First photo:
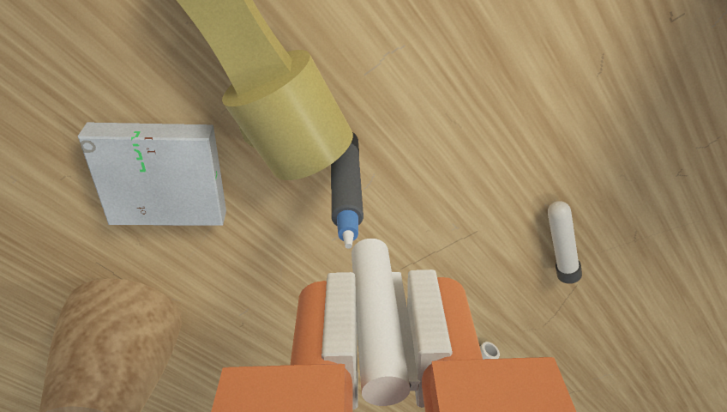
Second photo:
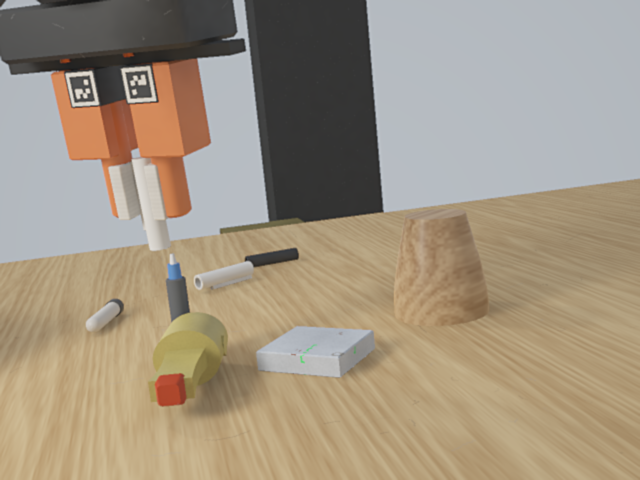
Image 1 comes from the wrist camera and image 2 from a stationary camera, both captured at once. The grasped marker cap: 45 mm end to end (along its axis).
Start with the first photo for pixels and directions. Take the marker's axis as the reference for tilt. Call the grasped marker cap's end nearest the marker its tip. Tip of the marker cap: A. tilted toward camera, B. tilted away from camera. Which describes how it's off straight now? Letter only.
B
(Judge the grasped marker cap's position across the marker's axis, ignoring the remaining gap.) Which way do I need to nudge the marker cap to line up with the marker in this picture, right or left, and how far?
Left, 6 mm
